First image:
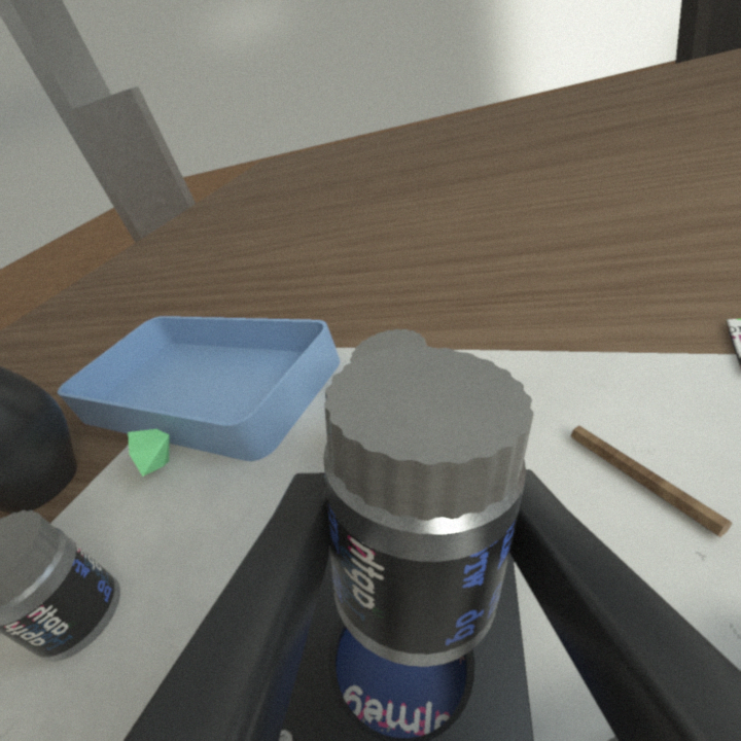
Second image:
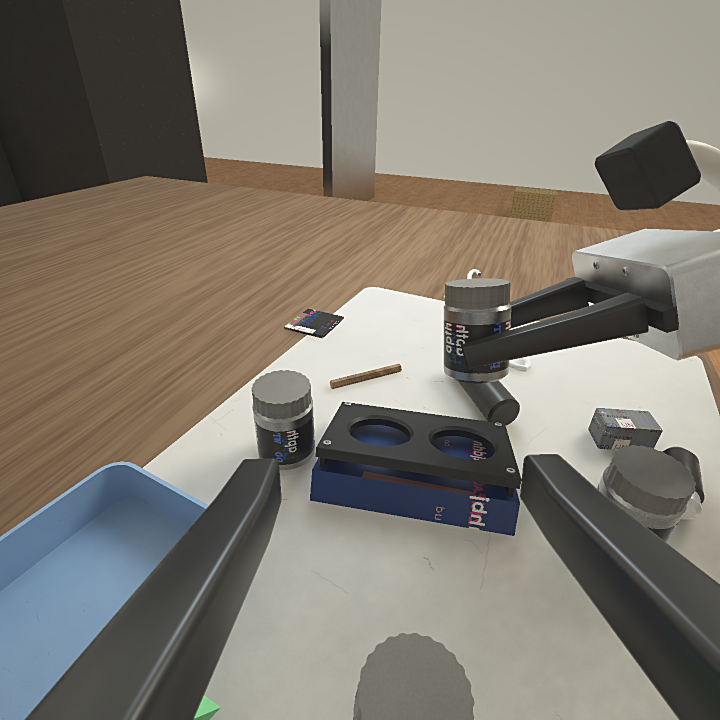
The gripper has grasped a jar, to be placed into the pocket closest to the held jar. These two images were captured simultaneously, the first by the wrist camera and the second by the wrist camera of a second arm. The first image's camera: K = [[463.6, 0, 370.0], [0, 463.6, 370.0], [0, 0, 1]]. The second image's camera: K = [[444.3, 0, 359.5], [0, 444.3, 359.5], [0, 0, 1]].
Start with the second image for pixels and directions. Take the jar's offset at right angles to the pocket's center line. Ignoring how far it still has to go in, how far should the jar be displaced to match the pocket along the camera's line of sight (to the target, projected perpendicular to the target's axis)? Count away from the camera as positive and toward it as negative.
-2.2 mm
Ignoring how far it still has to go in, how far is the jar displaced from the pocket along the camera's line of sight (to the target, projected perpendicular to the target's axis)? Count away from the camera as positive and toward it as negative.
+2.2 mm
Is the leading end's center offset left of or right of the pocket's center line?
Right
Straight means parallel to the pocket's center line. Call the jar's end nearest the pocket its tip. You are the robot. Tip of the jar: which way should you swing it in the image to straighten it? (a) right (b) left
b
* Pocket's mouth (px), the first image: (401, 654)
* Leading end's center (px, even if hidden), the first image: (414, 585)
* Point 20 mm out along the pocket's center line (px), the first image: (403, 625)
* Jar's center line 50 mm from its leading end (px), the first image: (424, 422)
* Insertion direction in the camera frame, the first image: [0.01, 0.78, 0.62]
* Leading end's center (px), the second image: (475, 373)
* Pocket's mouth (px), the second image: (462, 441)
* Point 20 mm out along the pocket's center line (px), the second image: (467, 413)
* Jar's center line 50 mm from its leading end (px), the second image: (476, 293)
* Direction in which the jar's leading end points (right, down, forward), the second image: [0.06, 0.95, 0.29]
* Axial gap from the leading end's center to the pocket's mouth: 46.7 mm
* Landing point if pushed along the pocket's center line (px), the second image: (465, 440)
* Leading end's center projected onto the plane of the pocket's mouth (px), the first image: (407, 660)
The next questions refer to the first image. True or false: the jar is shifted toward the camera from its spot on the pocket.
True
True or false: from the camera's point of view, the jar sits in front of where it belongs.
True
